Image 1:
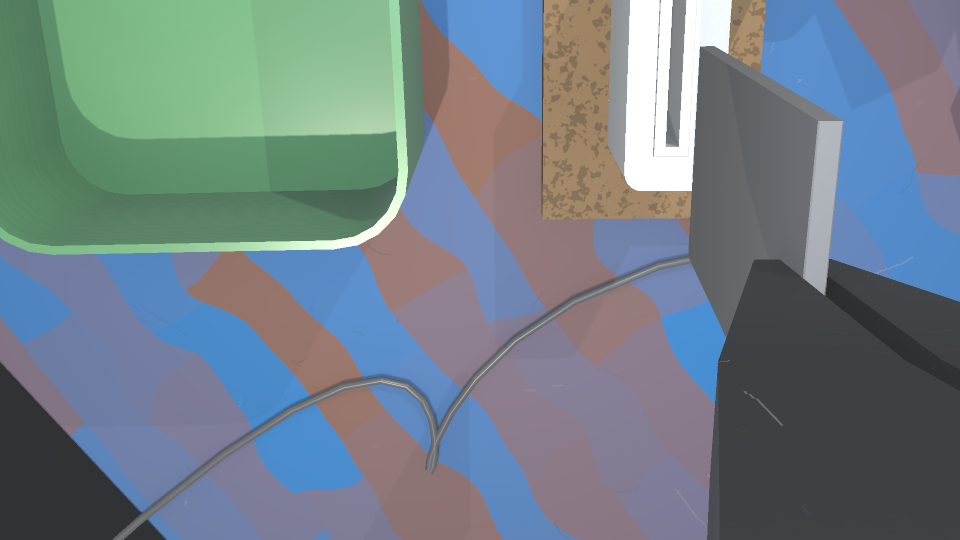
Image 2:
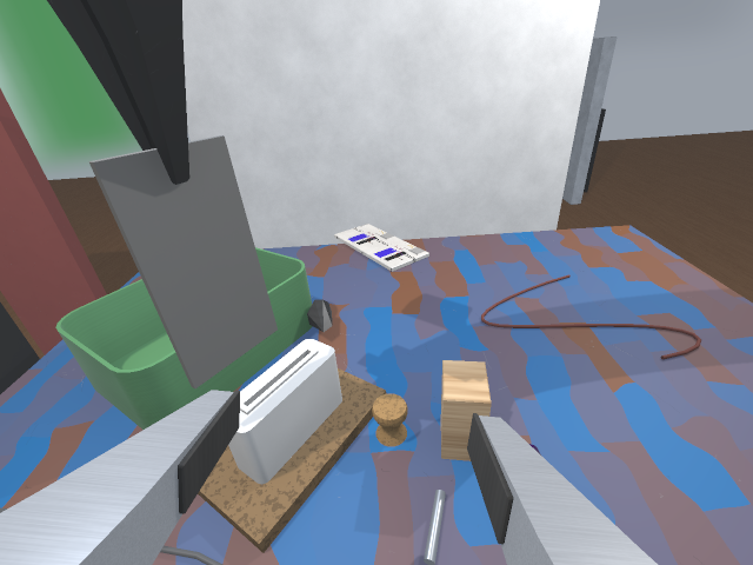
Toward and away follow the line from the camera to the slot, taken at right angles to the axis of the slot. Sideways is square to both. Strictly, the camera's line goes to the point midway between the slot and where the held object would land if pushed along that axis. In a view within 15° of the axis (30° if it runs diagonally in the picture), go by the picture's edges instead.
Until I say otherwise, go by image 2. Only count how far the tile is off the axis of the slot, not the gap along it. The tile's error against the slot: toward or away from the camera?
Toward
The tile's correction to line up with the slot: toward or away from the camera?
Away
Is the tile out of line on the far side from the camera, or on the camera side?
On the camera side, 11 mm.
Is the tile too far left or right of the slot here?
left
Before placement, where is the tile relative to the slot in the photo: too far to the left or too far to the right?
It's too far to the left.
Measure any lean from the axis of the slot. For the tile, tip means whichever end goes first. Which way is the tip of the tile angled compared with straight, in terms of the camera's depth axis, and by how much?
Toward the camera, 2°
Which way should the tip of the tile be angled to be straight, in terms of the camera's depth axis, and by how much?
Away from the camera, 2°
